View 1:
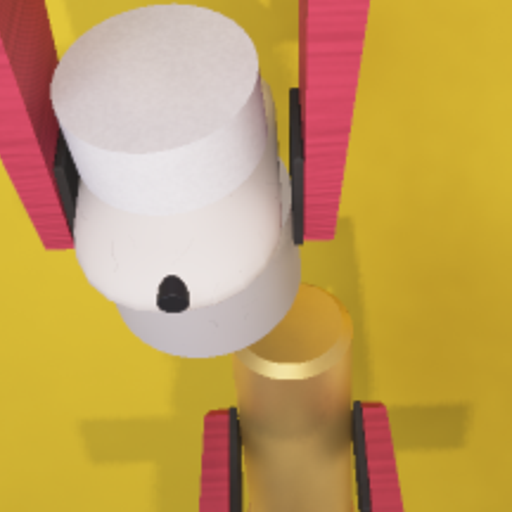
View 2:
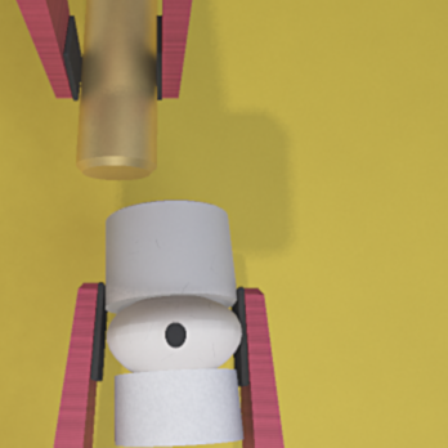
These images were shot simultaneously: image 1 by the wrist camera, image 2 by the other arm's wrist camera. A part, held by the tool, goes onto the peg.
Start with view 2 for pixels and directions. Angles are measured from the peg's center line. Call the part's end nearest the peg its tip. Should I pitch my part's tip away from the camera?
No.

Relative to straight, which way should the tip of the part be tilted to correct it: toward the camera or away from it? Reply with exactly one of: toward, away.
toward

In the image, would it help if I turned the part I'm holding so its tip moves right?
Yes

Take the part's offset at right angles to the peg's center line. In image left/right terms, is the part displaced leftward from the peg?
No
